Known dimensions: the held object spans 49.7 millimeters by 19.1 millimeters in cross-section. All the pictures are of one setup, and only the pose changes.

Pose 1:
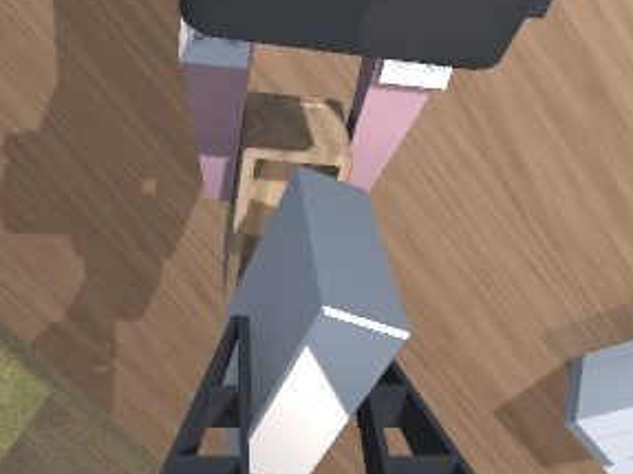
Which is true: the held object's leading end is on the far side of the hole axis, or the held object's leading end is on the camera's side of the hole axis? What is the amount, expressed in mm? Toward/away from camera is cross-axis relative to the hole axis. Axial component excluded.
8.1 mm to the camera's side
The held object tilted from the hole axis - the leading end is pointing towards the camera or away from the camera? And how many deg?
6 deg away
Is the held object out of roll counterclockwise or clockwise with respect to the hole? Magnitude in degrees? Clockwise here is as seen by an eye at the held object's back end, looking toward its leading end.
15 deg clockwise
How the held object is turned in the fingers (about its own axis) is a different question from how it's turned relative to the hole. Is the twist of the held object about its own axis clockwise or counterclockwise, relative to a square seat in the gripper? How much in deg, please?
21 deg clockwise
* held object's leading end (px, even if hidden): (290, 253)

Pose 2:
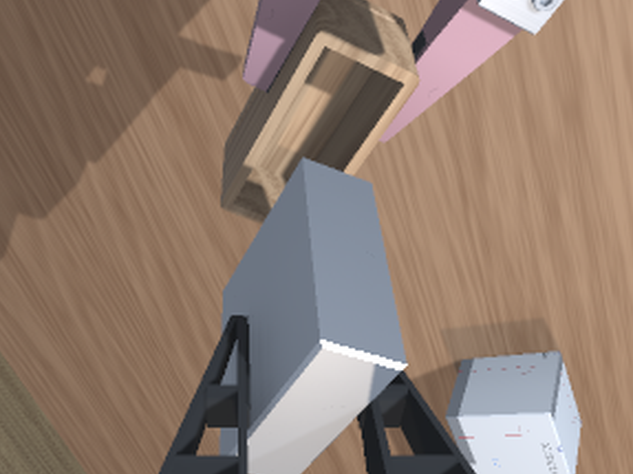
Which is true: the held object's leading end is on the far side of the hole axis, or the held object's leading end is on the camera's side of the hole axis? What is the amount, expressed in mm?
12.4 mm to the far side
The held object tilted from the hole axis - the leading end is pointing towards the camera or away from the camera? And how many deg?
0 deg
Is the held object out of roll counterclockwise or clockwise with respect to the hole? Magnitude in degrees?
2 deg counterclockwise
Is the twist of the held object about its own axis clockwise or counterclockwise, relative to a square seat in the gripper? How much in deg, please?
23 deg clockwise
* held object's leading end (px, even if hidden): (291, 238)

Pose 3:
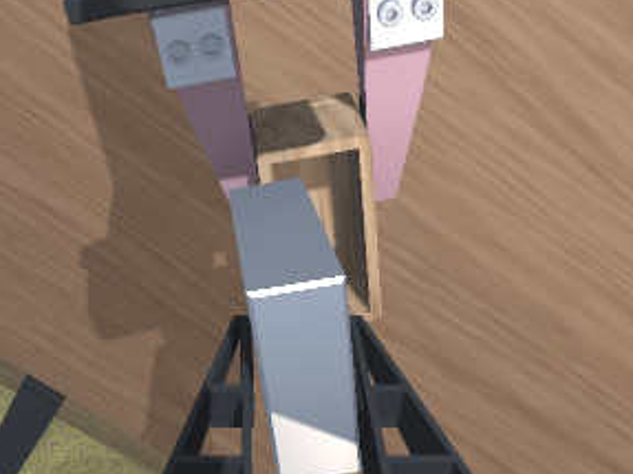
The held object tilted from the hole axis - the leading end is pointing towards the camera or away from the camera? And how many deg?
7 deg away
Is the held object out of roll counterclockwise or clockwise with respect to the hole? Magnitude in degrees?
1 deg clockwise
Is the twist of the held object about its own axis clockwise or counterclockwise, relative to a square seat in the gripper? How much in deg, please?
9 deg counterclockwise
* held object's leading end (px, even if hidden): (276, 268)

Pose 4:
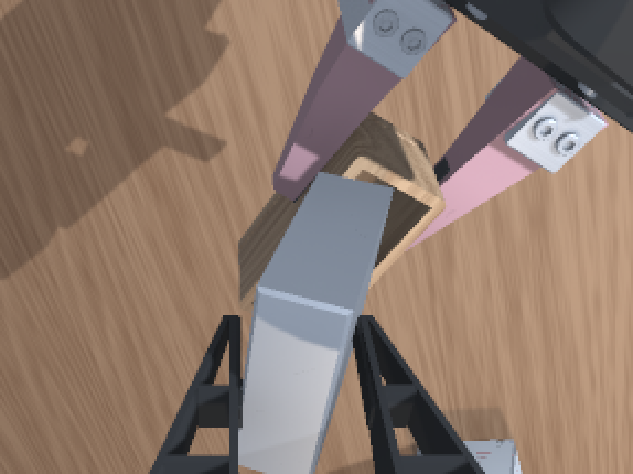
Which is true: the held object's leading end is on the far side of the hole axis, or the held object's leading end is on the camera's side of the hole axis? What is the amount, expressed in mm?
4.2 mm to the camera's side
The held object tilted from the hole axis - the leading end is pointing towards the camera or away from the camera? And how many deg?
13 deg away
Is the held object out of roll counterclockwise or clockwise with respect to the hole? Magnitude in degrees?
26 deg counterclockwise
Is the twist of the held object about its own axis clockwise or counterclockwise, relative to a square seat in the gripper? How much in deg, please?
6 deg clockwise
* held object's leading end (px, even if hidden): (338, 262)

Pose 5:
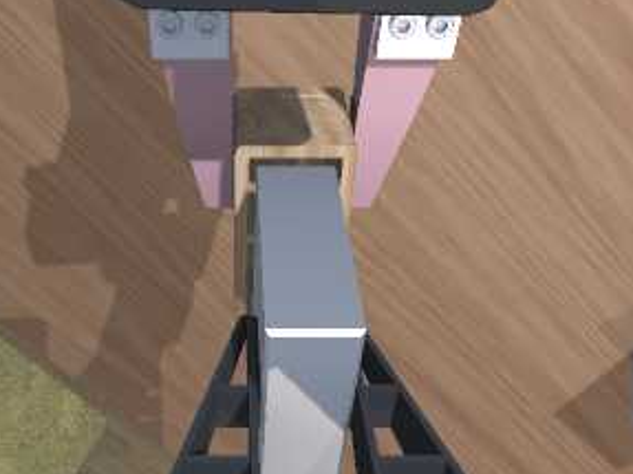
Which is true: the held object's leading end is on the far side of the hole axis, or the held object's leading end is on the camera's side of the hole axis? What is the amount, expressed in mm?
0.0 mm
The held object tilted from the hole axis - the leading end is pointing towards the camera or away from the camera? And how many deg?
0 deg
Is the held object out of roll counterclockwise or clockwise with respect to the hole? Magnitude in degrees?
0 deg
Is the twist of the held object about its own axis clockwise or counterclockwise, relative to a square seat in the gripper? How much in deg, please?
0 deg
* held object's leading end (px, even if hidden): (289, 245)

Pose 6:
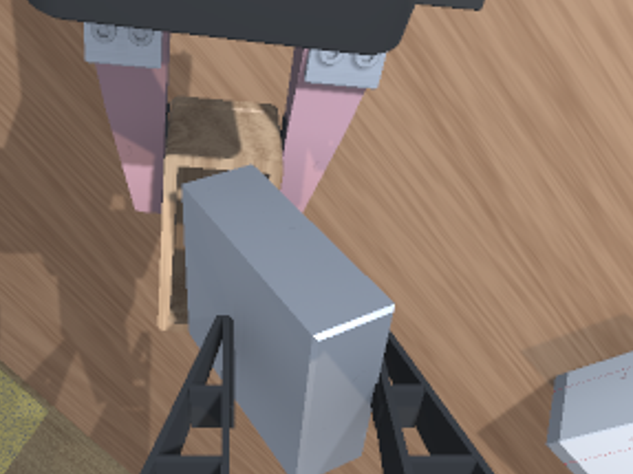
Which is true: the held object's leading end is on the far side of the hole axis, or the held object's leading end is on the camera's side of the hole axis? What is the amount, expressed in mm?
4.2 mm to the camera's side
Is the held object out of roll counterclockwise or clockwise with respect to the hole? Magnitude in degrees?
6 deg counterclockwise
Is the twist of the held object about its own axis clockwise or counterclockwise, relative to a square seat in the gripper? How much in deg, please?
0 deg
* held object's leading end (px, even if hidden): (216, 253)

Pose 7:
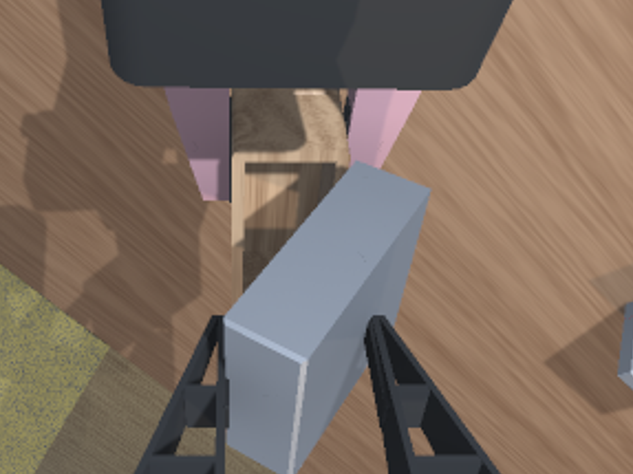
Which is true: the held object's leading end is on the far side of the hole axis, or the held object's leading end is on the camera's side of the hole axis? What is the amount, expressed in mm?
3.7 mm to the camera's side
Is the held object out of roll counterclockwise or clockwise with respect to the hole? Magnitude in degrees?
0 deg
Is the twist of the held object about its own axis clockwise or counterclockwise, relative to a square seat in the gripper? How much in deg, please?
1 deg counterclockwise
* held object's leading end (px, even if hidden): (378, 247)

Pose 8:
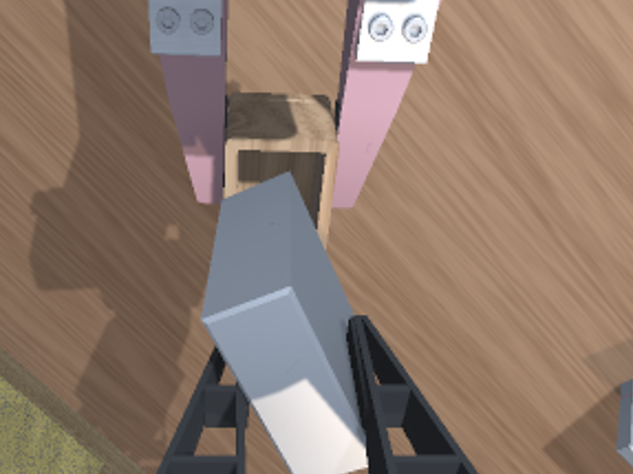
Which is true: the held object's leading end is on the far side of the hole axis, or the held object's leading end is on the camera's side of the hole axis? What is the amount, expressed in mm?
0.9 mm to the far side
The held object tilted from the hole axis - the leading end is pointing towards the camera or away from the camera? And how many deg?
6 deg away
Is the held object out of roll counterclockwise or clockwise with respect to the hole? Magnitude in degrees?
27 deg counterclockwise
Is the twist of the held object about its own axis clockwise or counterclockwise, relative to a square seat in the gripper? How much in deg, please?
26 deg counterclockwise
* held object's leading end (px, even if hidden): (292, 262)
